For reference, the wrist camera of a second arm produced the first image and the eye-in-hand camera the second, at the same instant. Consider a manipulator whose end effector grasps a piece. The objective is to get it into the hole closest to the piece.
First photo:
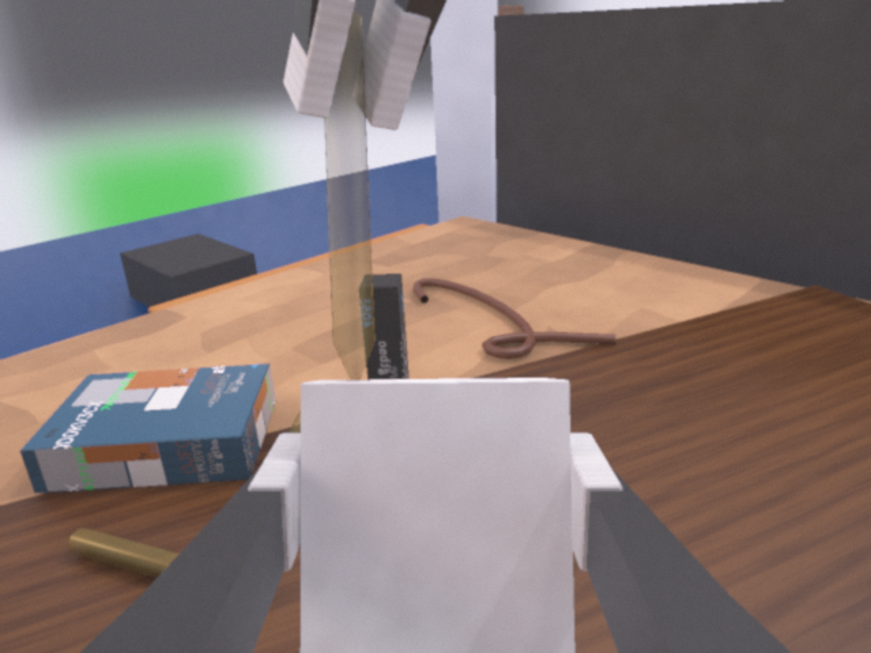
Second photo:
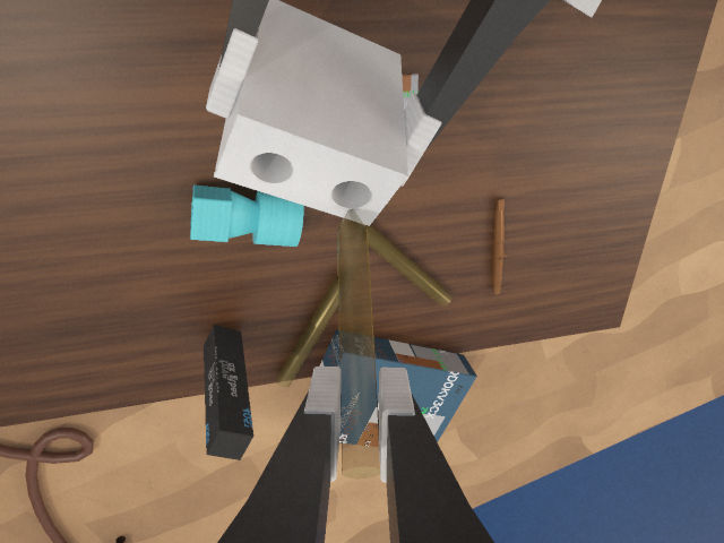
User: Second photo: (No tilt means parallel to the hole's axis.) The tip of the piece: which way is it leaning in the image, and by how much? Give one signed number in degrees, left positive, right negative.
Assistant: 2.5°
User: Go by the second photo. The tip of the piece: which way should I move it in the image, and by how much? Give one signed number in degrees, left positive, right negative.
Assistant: -2.5°
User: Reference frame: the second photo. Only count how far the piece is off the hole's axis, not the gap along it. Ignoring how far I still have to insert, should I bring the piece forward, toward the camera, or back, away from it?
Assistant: I should bring it forward.
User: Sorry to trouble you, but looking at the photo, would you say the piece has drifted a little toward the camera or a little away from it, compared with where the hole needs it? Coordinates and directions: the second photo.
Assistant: away
